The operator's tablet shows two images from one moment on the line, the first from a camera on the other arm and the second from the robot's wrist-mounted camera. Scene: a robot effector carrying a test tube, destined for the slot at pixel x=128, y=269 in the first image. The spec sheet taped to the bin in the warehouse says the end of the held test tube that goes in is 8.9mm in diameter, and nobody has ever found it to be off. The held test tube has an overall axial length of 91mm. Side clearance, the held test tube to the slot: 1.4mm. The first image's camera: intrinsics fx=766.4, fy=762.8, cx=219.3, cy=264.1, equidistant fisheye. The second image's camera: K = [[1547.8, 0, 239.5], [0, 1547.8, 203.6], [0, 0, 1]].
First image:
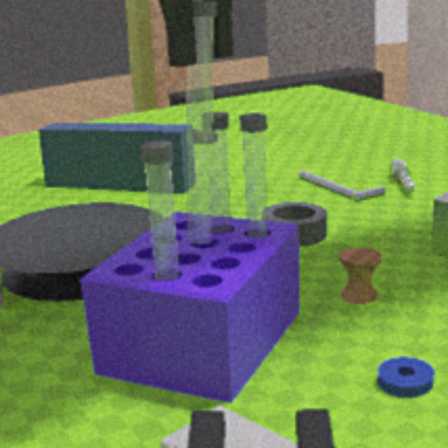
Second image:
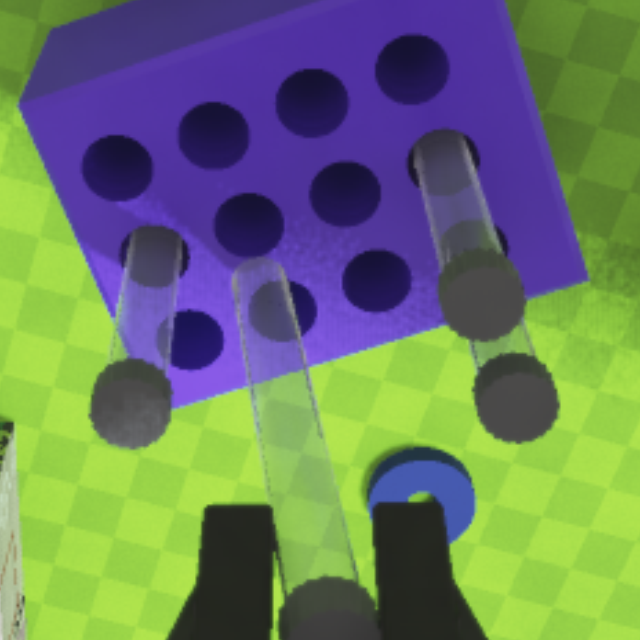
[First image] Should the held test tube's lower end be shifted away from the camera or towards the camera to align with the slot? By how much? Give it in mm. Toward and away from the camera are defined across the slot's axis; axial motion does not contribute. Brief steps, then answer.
The first image: tip at (198, 241), slot at (128, 269)
The second image: tip at (258, 279), slot at (117, 168)
Let g be the gap along the axis, d the offset away from the first image's camera, and s the offset to the right in the first image
s ≈ 27.6 mm
In the first image it looks 8.1 mm out along the axis: 0.92 g + 0.4 d - 0.02 s = 8.1
In the second image it looks 12.0 mm out along the axis: 0.38 g - 0.83 d + 0.41 s = 12.0
Solving: g = 8.1 mm, d = 2.9 mm
=> 2.9 mm towards
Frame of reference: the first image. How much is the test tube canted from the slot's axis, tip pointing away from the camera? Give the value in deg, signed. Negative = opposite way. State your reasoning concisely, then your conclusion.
If it were straight, the test tube would be seen about 68° from end-on
It's seen about 72° from end-on
Its rear end leans 72 - 68 = 4° away from the camera, so its tip points towards the camera
=> -4
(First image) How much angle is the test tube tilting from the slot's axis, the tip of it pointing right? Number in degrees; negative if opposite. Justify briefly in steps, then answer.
Tip at (198, 241)
50 mm back along its center line: (199, 111)
If it were straight, that would be at (190, 113)
The difference has a component of 9.7 px right
At about 2.75 px/mm, that's 9.7 / 2.75 = 3.5 mm
Its rear end leans asin(3.5 / 50) = 4° that way, so its tip points left
=> -4
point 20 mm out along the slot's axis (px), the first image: (123, 220)
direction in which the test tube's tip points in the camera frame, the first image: [-0.01, 0.94, 0.34]
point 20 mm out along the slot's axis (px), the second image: (105, 218)
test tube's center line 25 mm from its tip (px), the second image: (273, 354)
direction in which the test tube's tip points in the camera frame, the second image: [-0.08, -0.39, 0.92]
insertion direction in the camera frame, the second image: [0.02, -0.39, 0.92]
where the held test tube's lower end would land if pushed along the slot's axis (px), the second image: (259, 257)
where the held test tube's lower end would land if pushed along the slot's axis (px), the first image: (200, 260)
